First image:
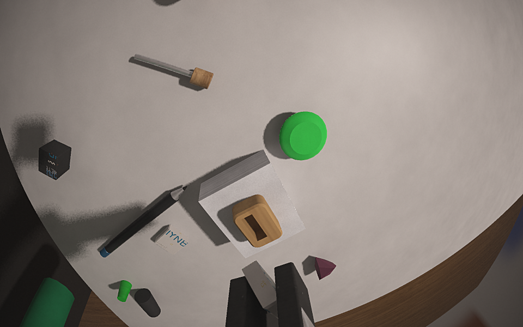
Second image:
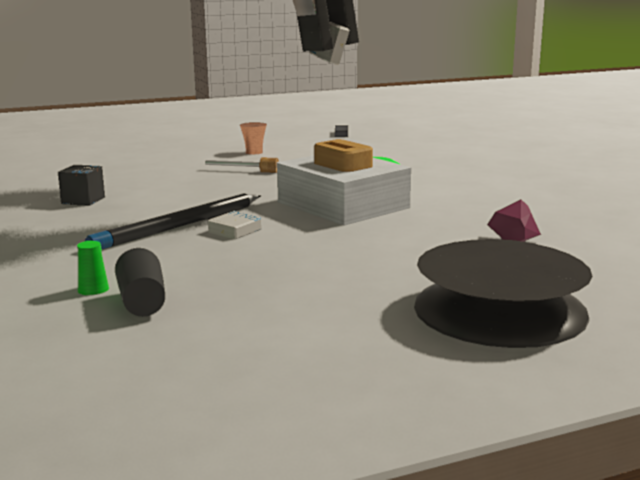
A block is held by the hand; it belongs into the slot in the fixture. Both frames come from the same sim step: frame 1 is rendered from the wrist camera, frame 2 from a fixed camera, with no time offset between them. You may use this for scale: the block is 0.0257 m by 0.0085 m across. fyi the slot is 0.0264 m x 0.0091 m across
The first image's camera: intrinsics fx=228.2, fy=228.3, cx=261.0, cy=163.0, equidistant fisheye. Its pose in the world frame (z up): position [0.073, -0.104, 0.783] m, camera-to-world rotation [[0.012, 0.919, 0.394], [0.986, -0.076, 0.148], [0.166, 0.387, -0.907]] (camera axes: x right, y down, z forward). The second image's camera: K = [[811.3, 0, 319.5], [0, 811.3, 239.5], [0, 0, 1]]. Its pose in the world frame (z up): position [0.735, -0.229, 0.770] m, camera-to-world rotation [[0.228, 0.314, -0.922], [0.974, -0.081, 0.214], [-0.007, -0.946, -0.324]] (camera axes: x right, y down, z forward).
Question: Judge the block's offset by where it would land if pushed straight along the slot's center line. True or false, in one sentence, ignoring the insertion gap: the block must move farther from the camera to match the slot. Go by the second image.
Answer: False, it must not move farther from the camera.

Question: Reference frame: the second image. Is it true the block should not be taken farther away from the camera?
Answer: Yes

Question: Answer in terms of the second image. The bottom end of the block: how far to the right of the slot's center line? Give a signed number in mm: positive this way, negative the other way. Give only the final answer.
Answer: -10

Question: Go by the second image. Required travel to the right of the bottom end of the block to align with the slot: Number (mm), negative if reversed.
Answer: 10

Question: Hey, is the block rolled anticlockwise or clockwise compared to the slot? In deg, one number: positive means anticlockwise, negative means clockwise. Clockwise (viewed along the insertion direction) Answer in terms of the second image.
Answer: -3

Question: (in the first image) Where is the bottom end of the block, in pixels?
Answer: (257, 274)

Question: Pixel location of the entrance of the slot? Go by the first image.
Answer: (254, 228)

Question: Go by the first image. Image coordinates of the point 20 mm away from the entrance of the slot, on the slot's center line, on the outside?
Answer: (258, 246)

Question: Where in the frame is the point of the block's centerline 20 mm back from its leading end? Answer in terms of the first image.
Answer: (275, 303)

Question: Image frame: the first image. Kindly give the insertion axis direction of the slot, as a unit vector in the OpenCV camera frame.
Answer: [-0.17, -0.39, 0.91]

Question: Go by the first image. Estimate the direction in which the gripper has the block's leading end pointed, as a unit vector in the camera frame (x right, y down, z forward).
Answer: [-0.44, -0.41, 0.80]

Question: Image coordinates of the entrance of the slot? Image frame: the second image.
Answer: (338, 145)

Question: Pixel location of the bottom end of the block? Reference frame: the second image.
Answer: (323, 59)

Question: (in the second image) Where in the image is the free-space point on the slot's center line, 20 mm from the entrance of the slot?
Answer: (338, 117)

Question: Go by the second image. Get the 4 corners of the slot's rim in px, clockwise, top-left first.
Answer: (321, 143), (331, 141), (355, 147), (345, 149)

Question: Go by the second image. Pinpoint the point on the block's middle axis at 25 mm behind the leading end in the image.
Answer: (334, 24)

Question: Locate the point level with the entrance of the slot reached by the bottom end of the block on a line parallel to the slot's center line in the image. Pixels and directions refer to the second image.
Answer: (324, 141)

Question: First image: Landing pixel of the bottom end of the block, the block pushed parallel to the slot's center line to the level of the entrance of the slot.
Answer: (245, 212)

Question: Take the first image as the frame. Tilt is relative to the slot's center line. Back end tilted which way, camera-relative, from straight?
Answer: Away from the camera.

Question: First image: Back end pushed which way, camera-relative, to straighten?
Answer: Toward the camera.
